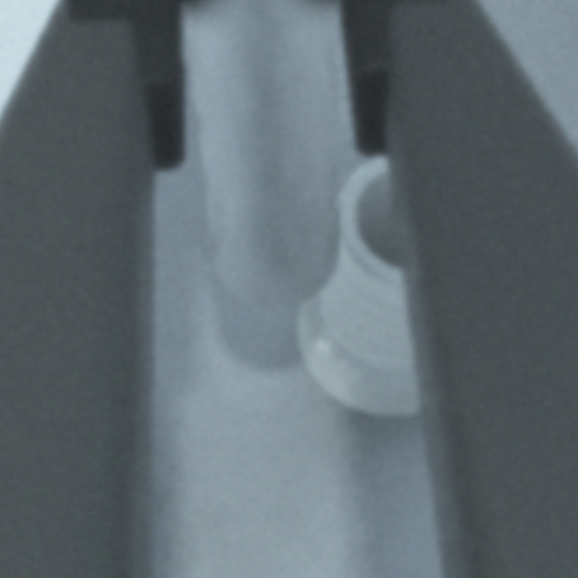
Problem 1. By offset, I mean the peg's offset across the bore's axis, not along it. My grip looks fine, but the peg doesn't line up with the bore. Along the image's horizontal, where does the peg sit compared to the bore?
To the left of it.
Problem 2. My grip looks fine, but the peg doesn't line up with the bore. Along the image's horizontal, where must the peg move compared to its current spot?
To the right of it.
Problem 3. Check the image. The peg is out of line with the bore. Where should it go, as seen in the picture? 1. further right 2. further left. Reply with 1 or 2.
1
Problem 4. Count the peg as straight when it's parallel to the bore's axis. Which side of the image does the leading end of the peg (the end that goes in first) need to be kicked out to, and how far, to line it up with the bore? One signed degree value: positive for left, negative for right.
6°
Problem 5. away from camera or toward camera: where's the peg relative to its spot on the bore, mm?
toward camera, 9 mm
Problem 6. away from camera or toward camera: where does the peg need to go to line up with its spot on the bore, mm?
away from camera, 9 mm
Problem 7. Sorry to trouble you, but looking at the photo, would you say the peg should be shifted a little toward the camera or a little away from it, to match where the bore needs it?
away
